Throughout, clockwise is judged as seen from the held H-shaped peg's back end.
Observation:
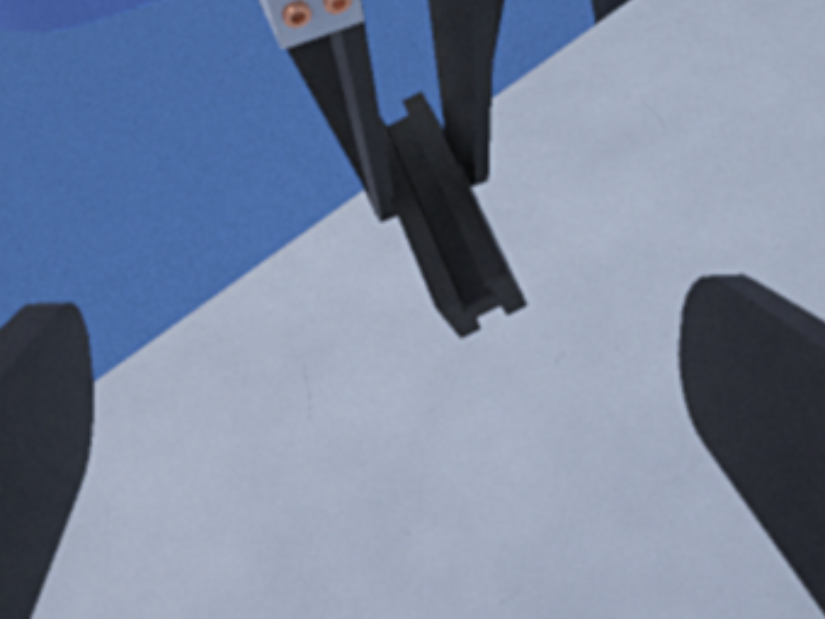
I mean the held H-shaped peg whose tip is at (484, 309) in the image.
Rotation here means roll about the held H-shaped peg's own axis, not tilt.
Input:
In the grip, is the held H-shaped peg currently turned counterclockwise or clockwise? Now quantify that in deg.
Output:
15° clockwise

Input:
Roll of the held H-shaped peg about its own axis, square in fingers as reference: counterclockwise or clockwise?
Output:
Clockwise
